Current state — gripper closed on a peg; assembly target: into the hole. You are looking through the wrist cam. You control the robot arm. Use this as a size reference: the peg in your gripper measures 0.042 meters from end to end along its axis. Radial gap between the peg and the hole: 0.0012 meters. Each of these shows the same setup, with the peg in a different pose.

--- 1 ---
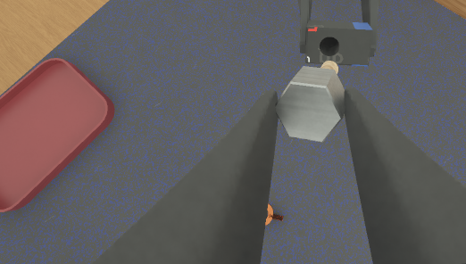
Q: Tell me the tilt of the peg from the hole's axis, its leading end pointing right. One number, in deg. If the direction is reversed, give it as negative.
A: +10
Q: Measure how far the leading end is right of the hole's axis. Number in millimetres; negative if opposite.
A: -0.3
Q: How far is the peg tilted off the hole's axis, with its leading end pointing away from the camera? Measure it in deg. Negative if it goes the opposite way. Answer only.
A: +2
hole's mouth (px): (329, 46)

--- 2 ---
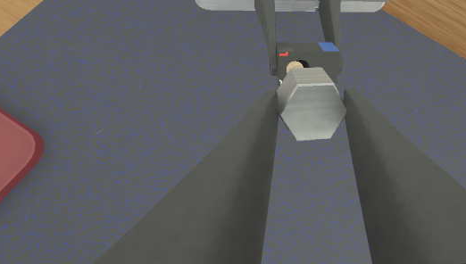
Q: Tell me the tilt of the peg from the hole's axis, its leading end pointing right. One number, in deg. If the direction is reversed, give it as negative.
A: -2
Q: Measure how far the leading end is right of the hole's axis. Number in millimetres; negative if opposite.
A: -2.5
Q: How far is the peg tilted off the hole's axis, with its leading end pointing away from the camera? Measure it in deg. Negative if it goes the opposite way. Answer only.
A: +2
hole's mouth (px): (300, 69)

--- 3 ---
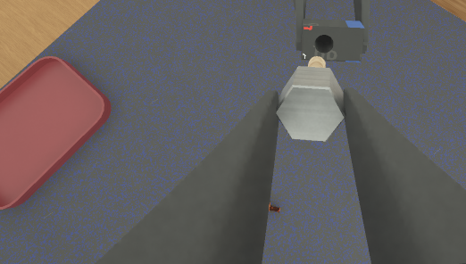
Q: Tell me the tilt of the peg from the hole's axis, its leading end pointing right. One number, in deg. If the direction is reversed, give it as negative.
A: +3
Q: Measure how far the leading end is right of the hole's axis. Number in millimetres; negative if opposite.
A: -3.5
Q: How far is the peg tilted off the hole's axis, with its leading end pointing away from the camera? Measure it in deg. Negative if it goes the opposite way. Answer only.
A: 0
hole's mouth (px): (324, 44)

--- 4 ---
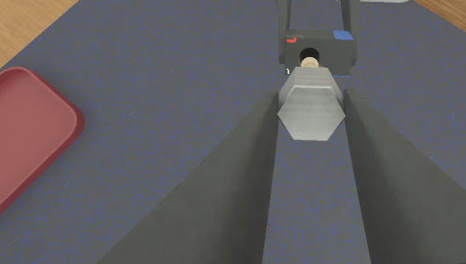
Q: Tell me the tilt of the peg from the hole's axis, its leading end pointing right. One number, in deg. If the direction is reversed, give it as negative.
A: 0
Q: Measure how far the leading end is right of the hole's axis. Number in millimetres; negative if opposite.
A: 0.0
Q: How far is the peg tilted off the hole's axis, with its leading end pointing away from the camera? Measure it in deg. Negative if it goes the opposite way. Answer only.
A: 0
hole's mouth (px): (309, 57)

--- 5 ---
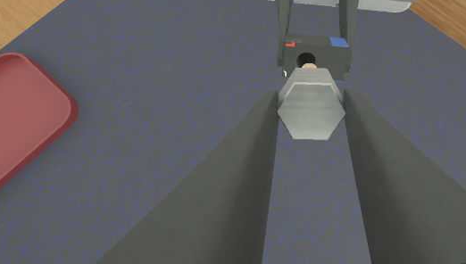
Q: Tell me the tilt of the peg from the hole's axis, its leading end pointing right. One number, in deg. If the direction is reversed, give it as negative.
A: 0
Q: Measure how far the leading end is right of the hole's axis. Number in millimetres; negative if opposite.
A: +1.3
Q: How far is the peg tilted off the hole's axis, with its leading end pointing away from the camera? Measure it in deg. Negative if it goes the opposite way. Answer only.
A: +5
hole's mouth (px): (306, 61)

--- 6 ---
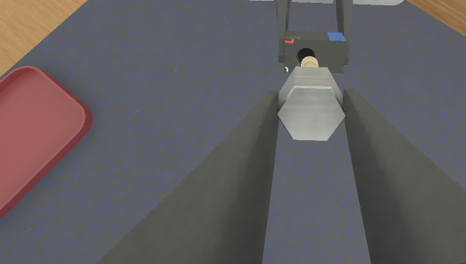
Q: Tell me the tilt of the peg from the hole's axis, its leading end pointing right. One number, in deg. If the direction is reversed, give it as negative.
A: 0
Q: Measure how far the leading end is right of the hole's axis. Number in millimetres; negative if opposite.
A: +1.6
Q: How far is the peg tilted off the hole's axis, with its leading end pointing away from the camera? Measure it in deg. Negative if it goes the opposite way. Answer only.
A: 0
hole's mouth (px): (306, 57)
